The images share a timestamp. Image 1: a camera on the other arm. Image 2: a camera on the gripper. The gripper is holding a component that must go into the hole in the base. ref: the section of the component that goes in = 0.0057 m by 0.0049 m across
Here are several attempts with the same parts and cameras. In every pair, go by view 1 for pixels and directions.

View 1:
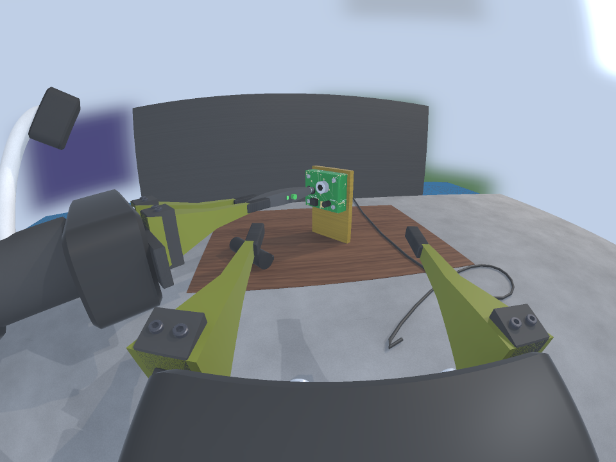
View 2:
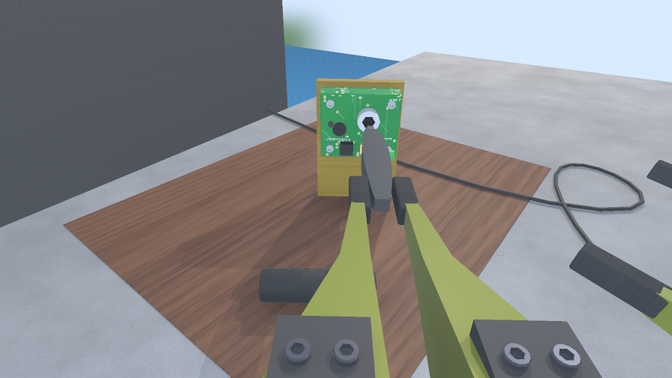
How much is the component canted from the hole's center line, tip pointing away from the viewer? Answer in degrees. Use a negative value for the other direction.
0
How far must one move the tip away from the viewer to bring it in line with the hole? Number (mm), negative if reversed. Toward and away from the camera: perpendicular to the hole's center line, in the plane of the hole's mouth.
0.0
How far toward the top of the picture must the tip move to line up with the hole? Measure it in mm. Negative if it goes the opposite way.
0.0
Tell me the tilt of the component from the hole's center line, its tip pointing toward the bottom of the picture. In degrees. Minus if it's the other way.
0
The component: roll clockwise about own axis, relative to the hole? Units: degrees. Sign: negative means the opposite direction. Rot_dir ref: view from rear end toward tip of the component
0
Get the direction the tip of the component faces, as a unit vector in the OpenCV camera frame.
[0.70, -0.27, 0.66]

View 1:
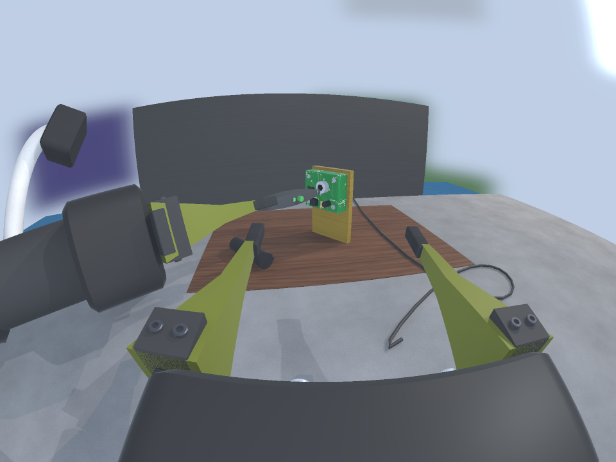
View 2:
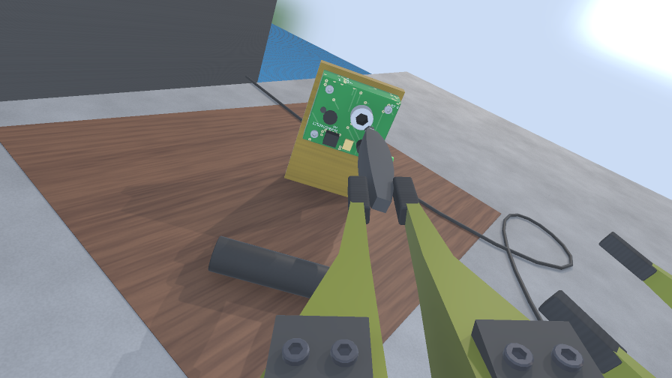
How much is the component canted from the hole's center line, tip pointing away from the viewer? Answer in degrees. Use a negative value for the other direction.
0
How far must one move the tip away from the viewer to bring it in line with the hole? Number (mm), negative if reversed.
3.7
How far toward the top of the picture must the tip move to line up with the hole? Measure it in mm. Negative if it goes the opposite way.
3.1
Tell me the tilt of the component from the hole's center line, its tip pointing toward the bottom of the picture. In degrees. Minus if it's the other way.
0
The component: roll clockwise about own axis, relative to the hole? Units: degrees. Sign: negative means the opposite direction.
1
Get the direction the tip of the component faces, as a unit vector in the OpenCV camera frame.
[0.70, -0.27, 0.66]

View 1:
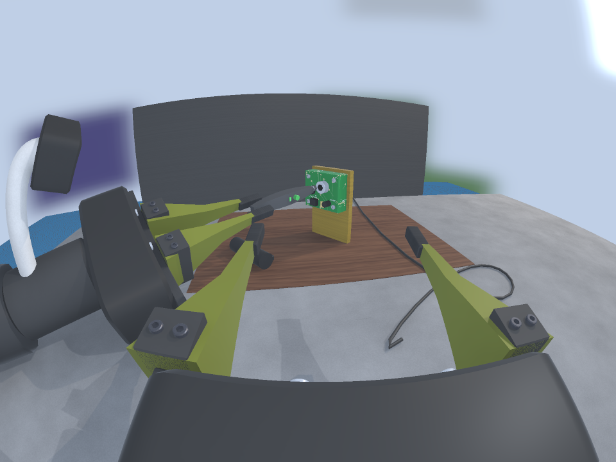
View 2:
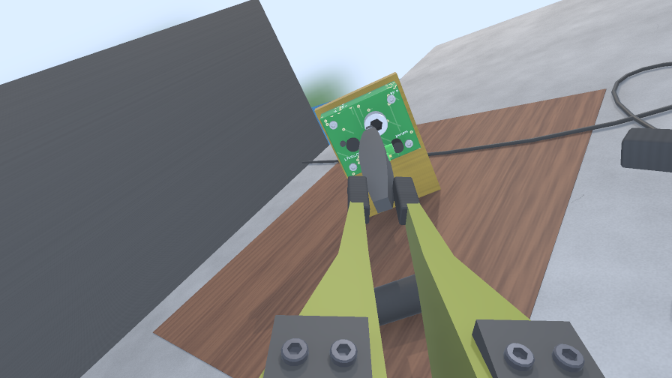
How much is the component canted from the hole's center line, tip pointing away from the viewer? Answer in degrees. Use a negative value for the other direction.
-4
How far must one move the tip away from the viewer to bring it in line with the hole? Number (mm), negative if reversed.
-3.5
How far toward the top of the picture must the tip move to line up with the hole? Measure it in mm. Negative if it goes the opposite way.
-1.1
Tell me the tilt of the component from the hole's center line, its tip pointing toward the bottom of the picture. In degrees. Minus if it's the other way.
-4
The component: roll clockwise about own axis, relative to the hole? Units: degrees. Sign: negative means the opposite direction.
2
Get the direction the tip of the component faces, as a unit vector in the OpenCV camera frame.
[0.72, -0.35, 0.60]

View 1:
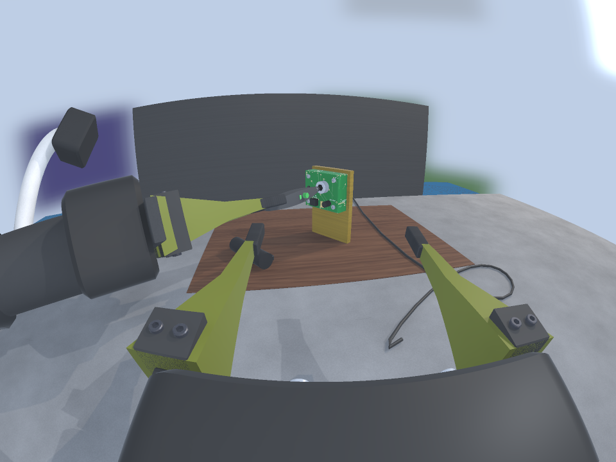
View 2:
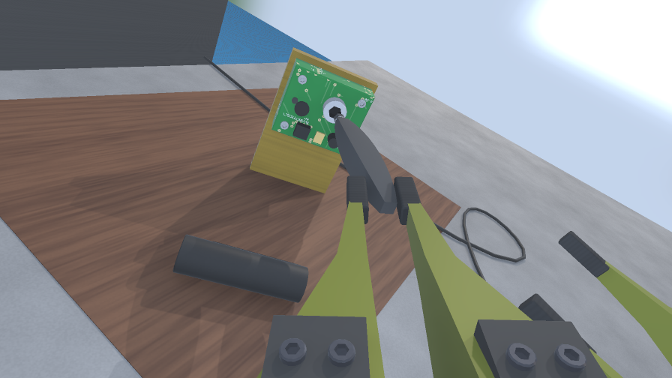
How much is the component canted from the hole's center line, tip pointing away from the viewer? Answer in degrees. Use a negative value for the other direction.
10
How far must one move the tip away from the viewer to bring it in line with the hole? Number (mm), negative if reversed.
1.4
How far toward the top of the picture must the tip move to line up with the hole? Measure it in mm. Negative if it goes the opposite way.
0.4
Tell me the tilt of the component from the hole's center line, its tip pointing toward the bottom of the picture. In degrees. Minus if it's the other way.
-4
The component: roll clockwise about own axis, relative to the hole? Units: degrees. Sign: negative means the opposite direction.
-8
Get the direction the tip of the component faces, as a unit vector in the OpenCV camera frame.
[0.55, -0.32, 0.77]

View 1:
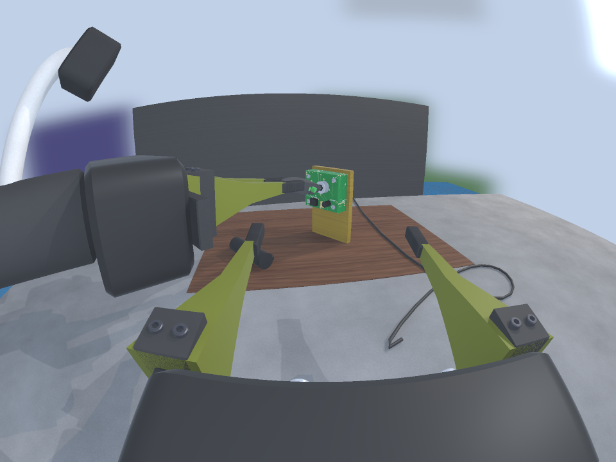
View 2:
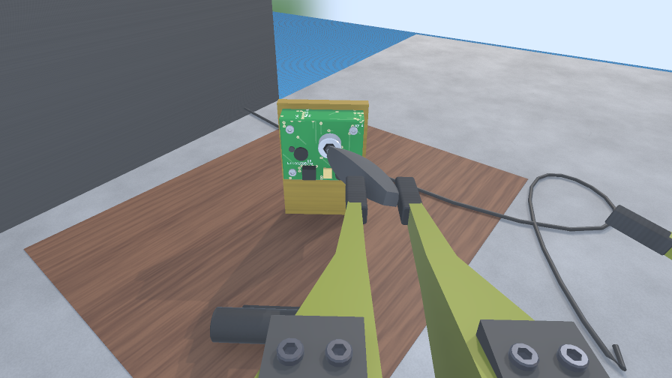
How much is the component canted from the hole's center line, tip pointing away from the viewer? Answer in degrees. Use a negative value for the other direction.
23
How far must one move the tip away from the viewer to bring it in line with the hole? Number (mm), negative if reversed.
0.2
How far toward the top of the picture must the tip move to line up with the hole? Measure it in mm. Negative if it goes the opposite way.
-0.1
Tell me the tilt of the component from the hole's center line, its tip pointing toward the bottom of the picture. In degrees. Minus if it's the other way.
7
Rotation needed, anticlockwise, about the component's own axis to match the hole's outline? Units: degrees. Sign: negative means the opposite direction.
16
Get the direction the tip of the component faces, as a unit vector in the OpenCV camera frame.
[0.40, -0.12, 0.91]
